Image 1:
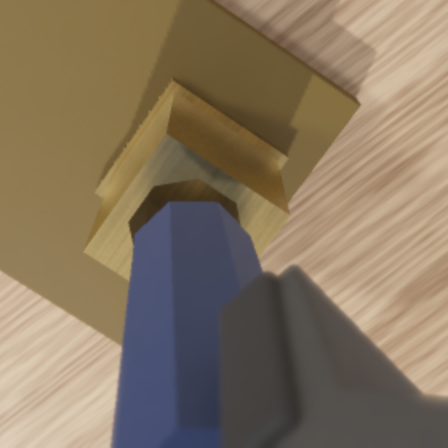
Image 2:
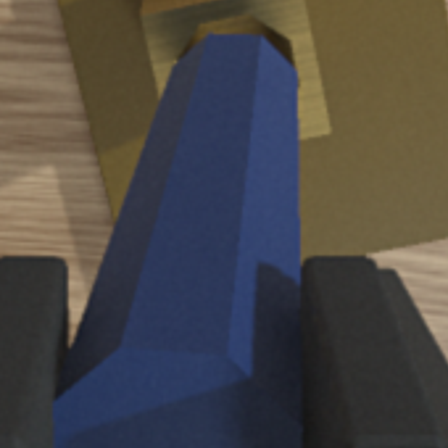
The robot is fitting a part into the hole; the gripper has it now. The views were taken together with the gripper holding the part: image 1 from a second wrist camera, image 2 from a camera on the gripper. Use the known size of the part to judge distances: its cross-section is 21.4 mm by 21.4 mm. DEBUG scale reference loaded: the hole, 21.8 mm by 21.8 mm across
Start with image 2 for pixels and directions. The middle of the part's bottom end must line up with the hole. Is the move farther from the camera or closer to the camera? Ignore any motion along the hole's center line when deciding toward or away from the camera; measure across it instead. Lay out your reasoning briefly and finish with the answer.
Image 2: leading end at (234, 93), hole at (237, 75)
Image 1: leading end at (192, 258), hole at (186, 233)
Let g be the gap along the axis, d the offset away from image 2's camera, and s the offset to the right in image 2
s ≈ -1.0 mm
In image 2 it looks 3.0 mm out along the axis: 0.33 g + 0.94 d + 0.01 s = 3.0
In image 1 it looks 4.4 mm out along the axis: 0.38 g - 0.5 d + 0.78 s = 4.4
Solving: g = 12.2 mm, d = -1.1 mm
Final answer: farther
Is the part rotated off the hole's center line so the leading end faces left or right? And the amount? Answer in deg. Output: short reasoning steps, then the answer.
Leading end at (234, 93)
50 mm back along its center line: (207, 255)
If it were straight, that would be at (256, 243)
The difference has a component of 50.9 px left
At about 8.51 px/mm, that's 50.9 / 8.51 = 6.0 mm
Its rear end leans asin(6.0 / 50) = 7° that way, so its leading end points right
Final answer: right, 7 deg
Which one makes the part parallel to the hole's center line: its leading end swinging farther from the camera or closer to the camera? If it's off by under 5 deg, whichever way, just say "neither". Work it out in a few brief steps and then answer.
Leading end at (234, 93)
50 mm back along its center line: (207, 255)
If it were straight, that would be at (256, 243)
The difference has a component of 6.6 px farther from the camera
At about 7.81 px/mm, that's 6.6 / 7.81 = 0.8 mm
Its rear end leans asin(0.8 / 50) = 1° that way, so its leading end points closer to the camera
Final answer: neither
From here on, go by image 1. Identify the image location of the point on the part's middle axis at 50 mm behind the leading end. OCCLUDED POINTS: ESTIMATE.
(205, 382)
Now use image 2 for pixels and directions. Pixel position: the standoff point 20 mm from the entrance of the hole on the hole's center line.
(244, 115)
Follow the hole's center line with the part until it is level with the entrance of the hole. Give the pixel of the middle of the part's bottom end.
(230, 70)
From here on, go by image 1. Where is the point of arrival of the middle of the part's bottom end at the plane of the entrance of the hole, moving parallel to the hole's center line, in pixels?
(193, 232)
